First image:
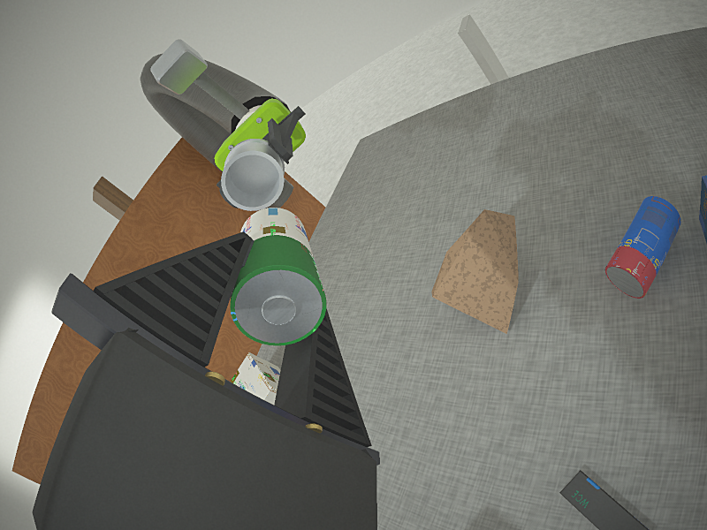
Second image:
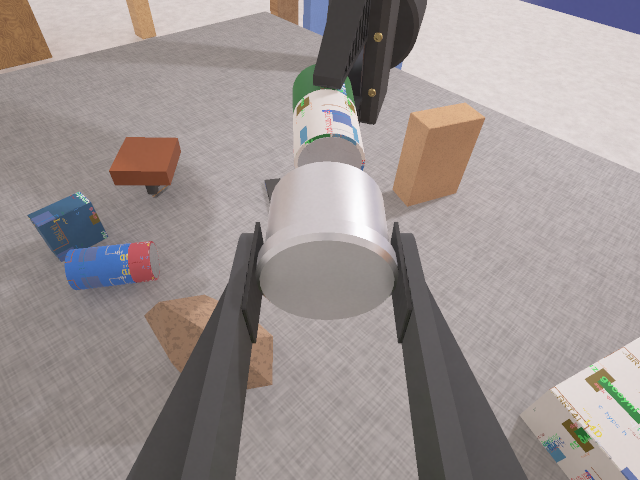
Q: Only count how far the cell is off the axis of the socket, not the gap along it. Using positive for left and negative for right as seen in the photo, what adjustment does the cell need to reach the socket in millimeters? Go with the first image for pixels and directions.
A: +13 mm
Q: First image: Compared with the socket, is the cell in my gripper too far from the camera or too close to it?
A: It's too far from the camera.
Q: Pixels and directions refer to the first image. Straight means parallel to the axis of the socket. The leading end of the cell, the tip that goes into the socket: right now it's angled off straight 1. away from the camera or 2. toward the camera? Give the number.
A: 1
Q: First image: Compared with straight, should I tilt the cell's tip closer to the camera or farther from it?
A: Closer to the camera.
